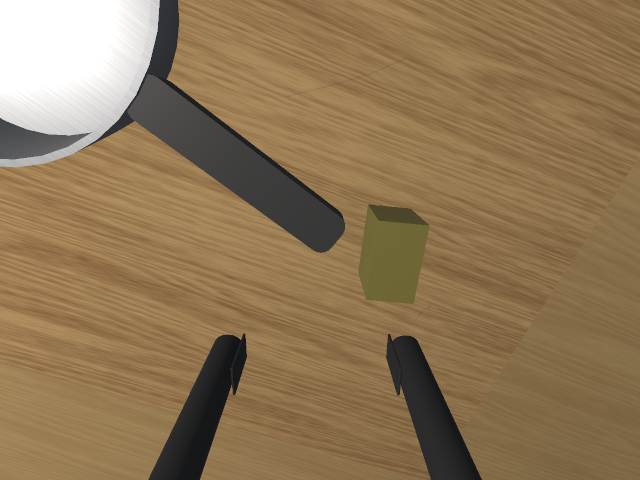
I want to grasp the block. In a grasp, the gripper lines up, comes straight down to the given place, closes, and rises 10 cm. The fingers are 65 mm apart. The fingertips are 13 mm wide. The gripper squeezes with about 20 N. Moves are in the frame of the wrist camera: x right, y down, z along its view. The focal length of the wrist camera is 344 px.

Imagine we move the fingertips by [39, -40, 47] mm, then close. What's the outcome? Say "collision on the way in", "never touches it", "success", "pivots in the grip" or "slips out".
success
